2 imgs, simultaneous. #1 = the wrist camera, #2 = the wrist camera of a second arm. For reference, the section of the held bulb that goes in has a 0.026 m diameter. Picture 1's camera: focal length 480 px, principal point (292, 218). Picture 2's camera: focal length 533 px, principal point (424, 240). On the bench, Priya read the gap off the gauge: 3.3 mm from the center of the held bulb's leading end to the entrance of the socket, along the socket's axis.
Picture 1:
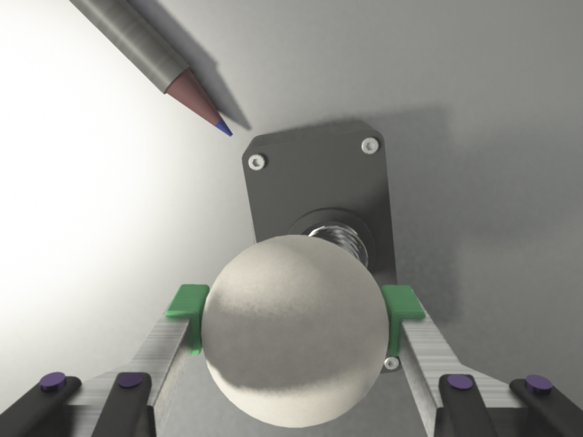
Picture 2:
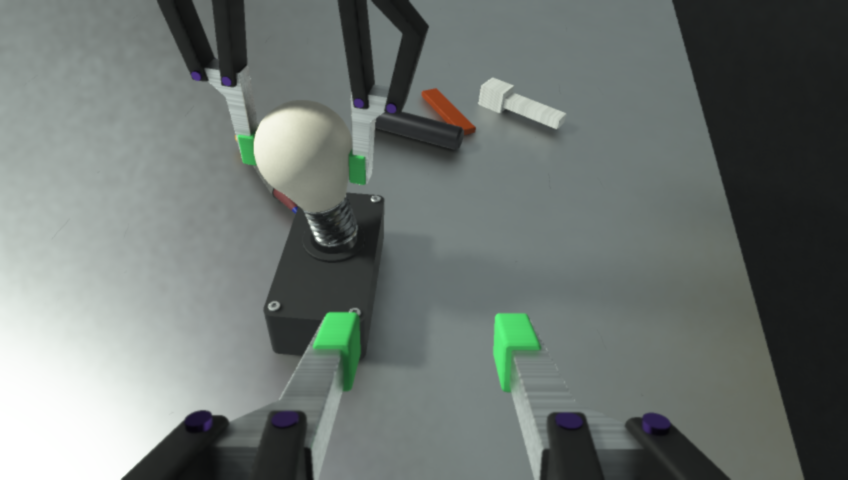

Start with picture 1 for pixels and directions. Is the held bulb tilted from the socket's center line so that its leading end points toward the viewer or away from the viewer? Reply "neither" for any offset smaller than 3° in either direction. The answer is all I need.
away
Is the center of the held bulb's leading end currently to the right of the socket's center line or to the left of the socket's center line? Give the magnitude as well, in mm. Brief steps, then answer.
Leading end at (335, 256), socket at (328, 254)
Gap along the axis ≈ 3.3 mm
Pushed straight in, it lands at (334, 253)
Its miss has a component of 5.7 px to the right
Scale that way ≈ 2.61 px/mm
Offset = 5.7 / 2.61 = 2.2 mm
Answer: 2.2 mm right
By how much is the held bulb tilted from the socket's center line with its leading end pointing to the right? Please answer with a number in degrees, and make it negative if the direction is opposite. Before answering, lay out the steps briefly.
Leading end at (335, 256)
50 mm back along its center line: (301, 316)
If it were straight, that would be at (349, 323)
The difference has a component of 45.9 px to the left
At about 3.57 px/mm, that's 45.9 / 3.57 = 12.9 mm
Its tail end leans asin(12.9 / 50) = 15° that way, so its leading end points to the right
Answer: 15
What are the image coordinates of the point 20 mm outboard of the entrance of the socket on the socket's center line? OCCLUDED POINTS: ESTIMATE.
(332, 275)
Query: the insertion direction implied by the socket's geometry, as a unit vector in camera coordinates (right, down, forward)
[0.01, -0.30, 0.95]
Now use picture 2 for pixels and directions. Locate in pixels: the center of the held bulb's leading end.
(337, 233)
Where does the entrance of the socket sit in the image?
(333, 237)
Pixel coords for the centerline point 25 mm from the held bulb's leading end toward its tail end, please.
(323, 199)
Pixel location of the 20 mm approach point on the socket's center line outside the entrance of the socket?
(332, 211)
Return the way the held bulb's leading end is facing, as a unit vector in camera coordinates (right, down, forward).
[0.19, 0.75, 0.63]
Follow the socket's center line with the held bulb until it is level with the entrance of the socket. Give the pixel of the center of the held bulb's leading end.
(337, 237)
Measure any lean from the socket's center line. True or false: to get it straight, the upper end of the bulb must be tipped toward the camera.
True
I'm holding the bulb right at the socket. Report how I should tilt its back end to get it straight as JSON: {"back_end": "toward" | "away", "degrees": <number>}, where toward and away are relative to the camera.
{"back_end": "toward", "degrees": 7}
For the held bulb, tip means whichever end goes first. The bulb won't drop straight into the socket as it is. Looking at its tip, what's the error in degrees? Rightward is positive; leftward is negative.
+14°
